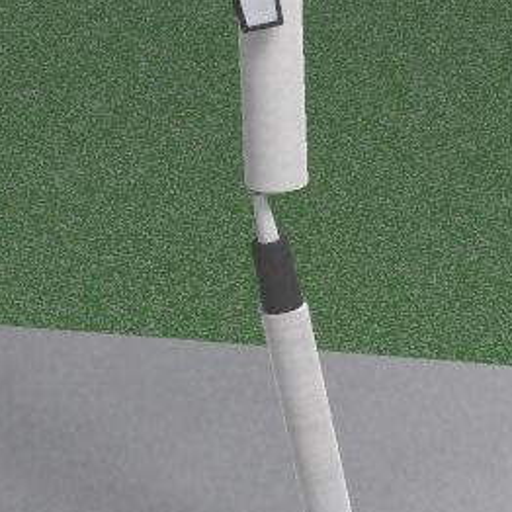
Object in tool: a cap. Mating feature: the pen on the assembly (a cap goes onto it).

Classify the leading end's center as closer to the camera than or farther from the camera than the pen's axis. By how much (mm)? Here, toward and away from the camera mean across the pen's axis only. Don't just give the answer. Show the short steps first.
Leading end at (276, 184), pen at (258, 193)
Gap along the axis ≈ 1.3 mm
Pushed straight on, it lands at (277, 189)
Its miss has a component of 0.3 px farther from the camera
Scale that way ≈ 1.14 px/mm
Offset = 0.3 / 1.14 = 0.3 mm
Answer: Farther, 0.3 mm
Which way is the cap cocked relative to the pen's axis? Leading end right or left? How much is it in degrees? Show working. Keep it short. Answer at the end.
Leading end at (276, 184)
30 mm back along its center line: (271, 56)
If it were straight, that would be at (249, 58)
The difference has a component of 22.1 px right
At about 4.43 px/mm, that's 22.1 / 4.43 = 5.0 mm
Its tail end leans asin(5.0 / 30) = 10° that way, so its leading end points left
Answer: Left, 10°
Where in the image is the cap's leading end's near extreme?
(278, 192)
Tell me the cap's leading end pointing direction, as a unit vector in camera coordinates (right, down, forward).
[0.03, 0.93, 0.37]
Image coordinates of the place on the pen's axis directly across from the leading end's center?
(257, 188)
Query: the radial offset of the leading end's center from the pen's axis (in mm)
4.4 mm
